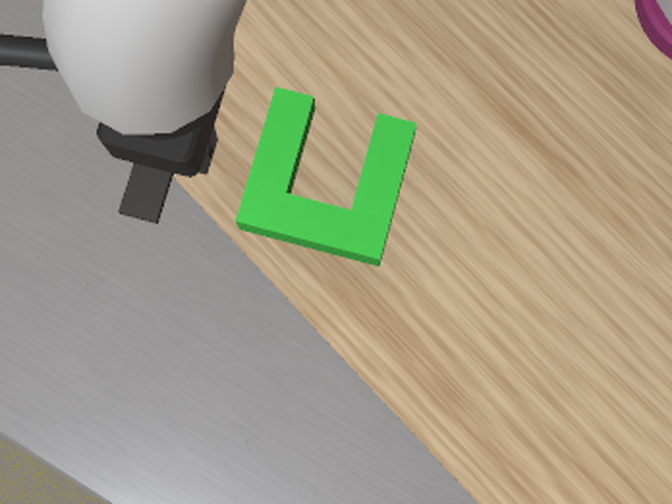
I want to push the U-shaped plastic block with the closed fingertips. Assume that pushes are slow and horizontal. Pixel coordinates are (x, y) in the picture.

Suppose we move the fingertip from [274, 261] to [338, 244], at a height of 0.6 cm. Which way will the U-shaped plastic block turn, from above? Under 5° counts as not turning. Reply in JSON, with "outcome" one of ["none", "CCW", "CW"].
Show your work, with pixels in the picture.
In the picture, it goes mostly right.
The center of mass is at [324, 185].
The push's line passes below the center of mass.
Pushing right, below the center of mass, turns it counterclockwise.
Answer: {"outcome": "CCW"}
